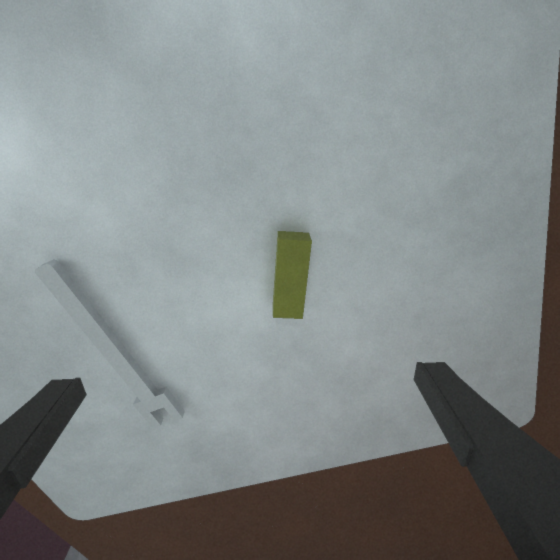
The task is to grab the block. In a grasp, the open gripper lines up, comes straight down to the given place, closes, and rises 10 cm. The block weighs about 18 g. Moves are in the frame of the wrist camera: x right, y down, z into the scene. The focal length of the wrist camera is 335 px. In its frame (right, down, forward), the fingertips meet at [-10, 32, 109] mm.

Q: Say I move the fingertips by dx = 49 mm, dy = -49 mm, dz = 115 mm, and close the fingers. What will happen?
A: It's held firmly, and lifts cleanly.

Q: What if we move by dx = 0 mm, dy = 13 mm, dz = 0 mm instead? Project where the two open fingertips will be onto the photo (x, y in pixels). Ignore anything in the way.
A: [84, 425] and [414, 409]

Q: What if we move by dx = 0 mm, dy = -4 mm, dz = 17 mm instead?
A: [111, 360] and [396, 347]

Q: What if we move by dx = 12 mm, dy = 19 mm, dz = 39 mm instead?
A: [163, 401] and [405, 390]

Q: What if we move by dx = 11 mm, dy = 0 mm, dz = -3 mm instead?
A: [115, 388] and [452, 372]
